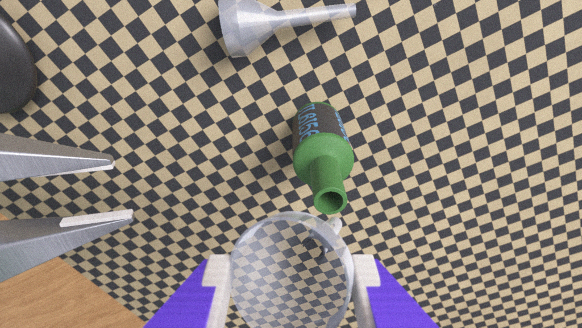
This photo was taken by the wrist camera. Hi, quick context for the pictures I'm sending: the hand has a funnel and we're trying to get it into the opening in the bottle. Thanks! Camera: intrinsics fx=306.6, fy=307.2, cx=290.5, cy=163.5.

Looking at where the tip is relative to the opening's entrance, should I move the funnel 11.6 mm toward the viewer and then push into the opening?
Not yet. Swing the funnel's back end 12.2° to the right and 32.4° away from the viewer, pivoting on its tip. Then make that move, and slide it straight in.
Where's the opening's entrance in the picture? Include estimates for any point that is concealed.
(330, 201)
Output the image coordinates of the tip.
(334, 224)
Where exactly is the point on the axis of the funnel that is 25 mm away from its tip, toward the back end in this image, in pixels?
(324, 235)
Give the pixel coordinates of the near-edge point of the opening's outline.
(328, 191)
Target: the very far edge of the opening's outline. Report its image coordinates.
(332, 211)
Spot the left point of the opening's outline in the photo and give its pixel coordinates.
(317, 203)
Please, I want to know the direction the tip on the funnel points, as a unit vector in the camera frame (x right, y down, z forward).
[0.31, -0.02, 0.95]
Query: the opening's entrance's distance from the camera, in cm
16.0 cm
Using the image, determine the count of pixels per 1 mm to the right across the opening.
2.0
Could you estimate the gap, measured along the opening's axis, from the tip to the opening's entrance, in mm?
4.1
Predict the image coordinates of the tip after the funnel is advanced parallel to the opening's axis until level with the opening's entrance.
(333, 218)
